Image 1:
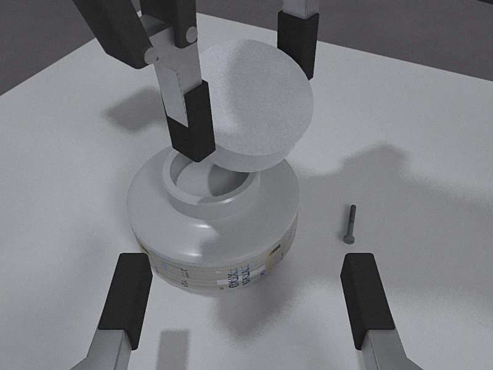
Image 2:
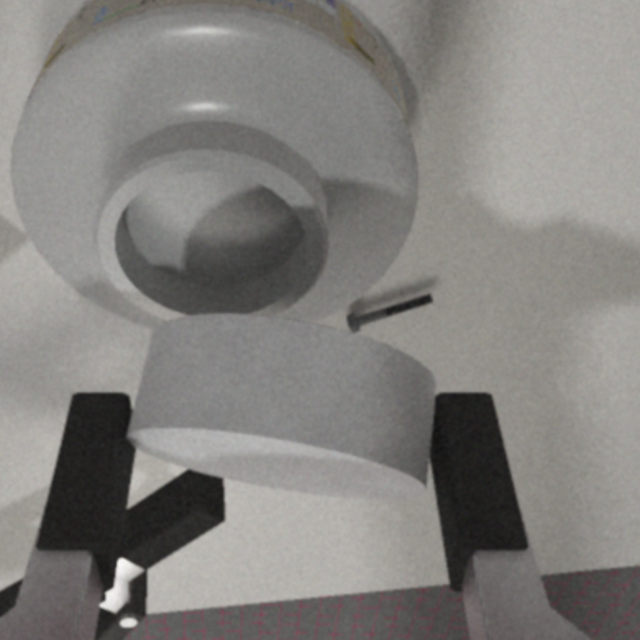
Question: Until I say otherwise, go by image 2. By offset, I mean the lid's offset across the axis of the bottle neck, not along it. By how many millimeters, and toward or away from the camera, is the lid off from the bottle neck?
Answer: 6.7 mm away from the camera.
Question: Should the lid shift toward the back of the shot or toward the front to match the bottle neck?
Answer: Toward the front
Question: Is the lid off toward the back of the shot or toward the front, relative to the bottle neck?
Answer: Toward the back
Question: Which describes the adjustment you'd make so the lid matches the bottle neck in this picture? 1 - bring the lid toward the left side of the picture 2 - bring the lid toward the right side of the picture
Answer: 1
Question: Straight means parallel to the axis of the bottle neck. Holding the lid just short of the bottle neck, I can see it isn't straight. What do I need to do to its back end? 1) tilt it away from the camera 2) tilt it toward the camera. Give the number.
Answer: 2
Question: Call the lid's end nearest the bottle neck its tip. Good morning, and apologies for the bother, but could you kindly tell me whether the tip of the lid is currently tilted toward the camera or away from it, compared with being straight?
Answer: Toward
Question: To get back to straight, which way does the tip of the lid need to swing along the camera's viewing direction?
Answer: Away from the camera
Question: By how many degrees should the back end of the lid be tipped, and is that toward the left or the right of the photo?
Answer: 8°, toward the right.
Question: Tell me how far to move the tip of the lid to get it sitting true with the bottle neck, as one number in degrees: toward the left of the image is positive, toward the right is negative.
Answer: 8°
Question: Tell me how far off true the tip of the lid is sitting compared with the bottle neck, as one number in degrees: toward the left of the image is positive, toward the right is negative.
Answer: -8°
